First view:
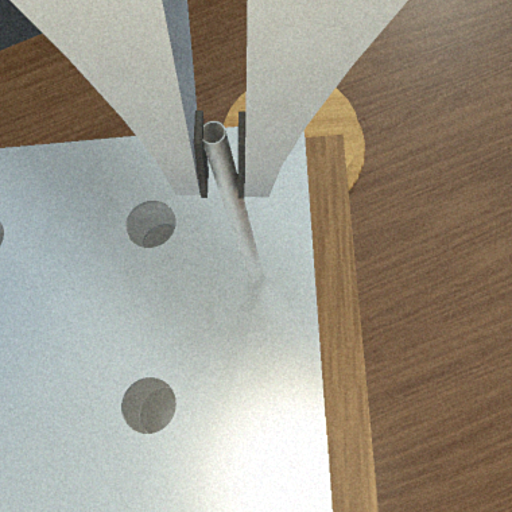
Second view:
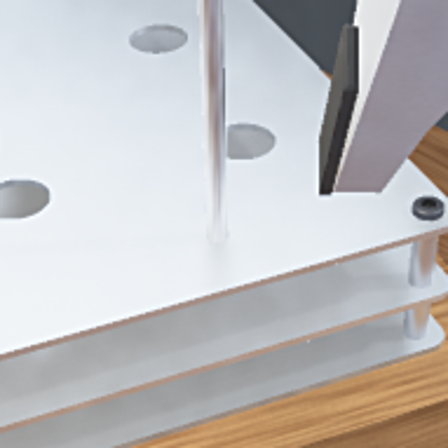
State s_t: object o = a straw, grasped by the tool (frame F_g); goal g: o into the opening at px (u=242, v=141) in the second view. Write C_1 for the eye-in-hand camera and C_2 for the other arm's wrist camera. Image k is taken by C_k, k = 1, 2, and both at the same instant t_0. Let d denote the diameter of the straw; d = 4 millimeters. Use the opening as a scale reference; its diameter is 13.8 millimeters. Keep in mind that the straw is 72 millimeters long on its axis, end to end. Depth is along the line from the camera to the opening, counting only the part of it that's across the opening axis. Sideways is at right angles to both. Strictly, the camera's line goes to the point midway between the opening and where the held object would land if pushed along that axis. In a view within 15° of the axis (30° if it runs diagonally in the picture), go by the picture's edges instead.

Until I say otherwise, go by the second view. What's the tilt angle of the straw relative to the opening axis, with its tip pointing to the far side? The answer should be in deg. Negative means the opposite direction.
0

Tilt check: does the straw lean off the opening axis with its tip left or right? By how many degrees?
0°

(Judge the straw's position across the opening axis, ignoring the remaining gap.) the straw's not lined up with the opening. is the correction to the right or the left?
to the right

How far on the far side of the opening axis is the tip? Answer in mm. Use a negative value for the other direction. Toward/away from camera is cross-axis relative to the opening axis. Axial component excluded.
-32

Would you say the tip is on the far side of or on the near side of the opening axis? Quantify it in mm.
Near side, 32 mm

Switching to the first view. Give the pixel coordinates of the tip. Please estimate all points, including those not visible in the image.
(256, 277)

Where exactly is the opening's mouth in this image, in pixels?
(150, 223)

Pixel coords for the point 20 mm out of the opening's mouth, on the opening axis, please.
(130, 191)

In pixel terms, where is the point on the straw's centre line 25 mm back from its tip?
(246, 243)

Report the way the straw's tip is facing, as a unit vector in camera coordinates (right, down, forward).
[0.12, 0.31, 0.94]

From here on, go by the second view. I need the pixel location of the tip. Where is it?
(217, 236)

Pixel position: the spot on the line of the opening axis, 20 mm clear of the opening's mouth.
(241, 53)

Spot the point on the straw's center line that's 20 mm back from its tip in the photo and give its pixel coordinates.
(214, 145)

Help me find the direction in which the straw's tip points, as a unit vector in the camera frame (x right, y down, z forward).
[0.04, 0.75, 0.66]

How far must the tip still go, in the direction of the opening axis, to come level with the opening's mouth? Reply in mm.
0 mm

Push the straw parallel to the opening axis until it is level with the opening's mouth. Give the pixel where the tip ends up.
(217, 237)

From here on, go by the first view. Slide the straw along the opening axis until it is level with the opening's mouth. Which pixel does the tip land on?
(256, 278)

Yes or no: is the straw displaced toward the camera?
Yes

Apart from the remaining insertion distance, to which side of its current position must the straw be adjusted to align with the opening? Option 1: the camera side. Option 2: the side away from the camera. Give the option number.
2
